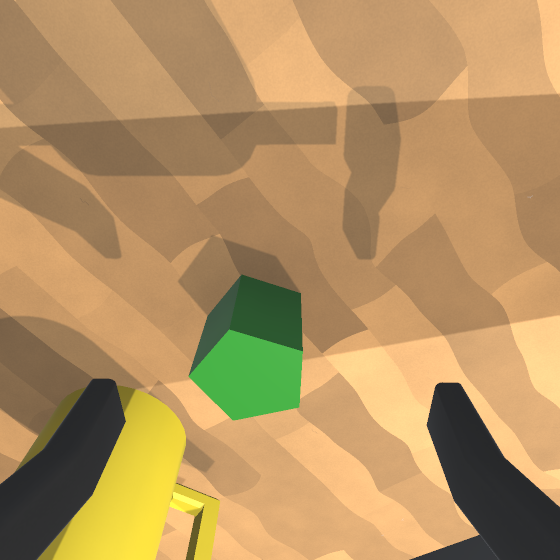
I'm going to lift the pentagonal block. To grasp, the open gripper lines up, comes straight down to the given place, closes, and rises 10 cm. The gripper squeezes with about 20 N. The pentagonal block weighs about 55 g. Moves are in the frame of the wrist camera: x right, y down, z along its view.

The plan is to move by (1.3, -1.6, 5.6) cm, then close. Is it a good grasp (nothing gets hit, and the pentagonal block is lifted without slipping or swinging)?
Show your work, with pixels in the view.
Open fingertips: (194, 331) and (414, 333)
Their height above the table: 1.0 cm
Way in: clear.
The fingers overlap it by 3.3 cm from their tips.
Width at the pads: 4.4 cm
Once gripped, the pads press on it head-on.
Weight: about 55 g
Center of mass: (254, 345), 0.2 cm horizontally from the middle of where it's gripped
The pads can hold that.
Answer: Yes.

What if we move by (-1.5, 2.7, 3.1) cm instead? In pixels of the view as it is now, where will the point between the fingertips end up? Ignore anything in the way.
(237, 449)

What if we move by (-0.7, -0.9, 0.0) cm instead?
(251, 375)
